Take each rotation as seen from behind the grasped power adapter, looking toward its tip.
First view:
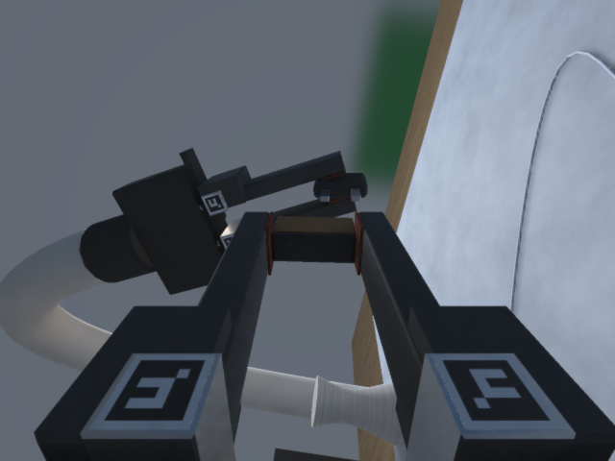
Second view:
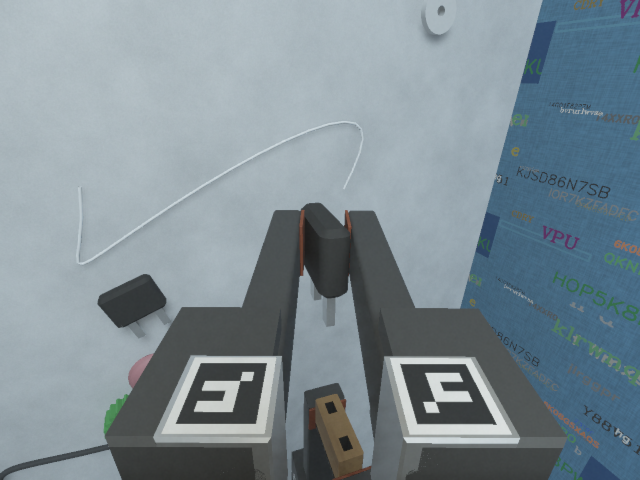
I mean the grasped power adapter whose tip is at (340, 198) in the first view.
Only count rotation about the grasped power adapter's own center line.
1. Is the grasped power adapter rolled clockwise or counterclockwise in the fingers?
Counterclockwise
